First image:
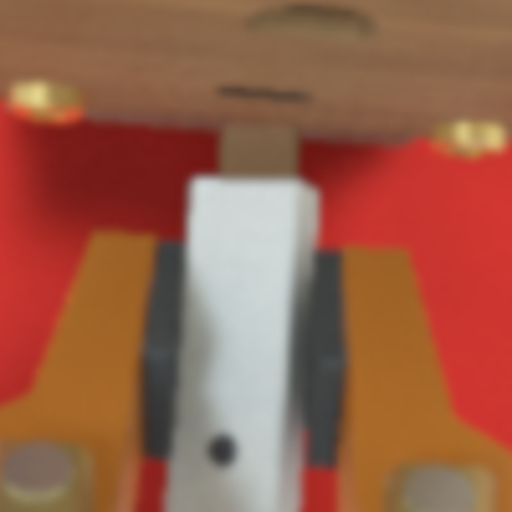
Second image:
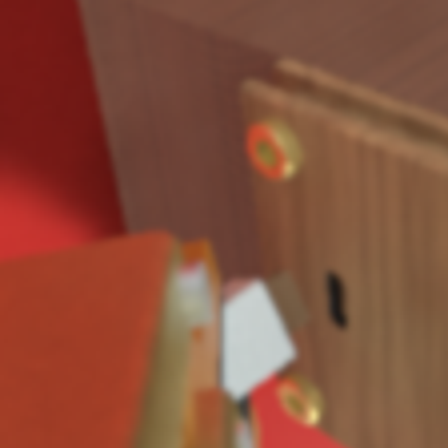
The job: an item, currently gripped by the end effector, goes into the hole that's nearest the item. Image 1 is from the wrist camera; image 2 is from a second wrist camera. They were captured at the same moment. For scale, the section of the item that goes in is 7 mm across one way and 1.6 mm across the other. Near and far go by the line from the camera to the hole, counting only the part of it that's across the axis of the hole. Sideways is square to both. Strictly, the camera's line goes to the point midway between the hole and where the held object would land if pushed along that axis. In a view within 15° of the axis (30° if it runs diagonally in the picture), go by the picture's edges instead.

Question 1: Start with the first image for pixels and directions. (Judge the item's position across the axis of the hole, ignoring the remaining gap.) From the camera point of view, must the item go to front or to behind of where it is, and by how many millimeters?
To front, 4.8 mm

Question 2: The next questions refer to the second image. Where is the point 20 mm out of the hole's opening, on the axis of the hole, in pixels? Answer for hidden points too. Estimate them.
(206, 399)

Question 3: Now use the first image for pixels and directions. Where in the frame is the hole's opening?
(264, 94)

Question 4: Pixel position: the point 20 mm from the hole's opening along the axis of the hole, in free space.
(250, 336)

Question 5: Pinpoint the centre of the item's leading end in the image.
(260, 126)

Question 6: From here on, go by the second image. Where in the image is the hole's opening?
(336, 300)

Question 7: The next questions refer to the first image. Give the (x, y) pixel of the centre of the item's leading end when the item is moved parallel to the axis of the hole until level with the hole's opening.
(262, 106)

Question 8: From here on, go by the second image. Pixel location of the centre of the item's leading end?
(295, 294)

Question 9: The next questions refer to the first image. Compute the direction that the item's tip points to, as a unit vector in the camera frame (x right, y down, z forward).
[0.08, -0.98, 0.20]

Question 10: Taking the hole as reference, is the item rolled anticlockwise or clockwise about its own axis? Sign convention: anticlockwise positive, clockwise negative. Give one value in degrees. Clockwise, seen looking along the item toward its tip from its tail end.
28

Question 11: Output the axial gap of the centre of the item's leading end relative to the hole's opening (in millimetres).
1.7 mm

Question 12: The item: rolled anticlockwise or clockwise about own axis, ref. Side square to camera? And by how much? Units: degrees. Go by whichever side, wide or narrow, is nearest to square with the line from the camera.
Can't tell exactly from this view: somewhere between 0° and 30° anticlockwise. A closer look or another angle would help.

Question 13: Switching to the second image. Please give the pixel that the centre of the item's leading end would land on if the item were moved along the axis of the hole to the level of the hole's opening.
(305, 286)

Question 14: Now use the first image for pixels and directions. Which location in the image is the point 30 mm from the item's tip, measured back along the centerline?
(234, 482)

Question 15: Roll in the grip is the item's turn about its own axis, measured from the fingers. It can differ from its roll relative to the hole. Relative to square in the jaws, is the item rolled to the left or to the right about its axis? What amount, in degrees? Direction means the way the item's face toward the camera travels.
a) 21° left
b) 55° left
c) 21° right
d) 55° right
a

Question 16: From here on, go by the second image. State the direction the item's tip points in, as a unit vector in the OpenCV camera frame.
[0.76, -0.46, 0.46]
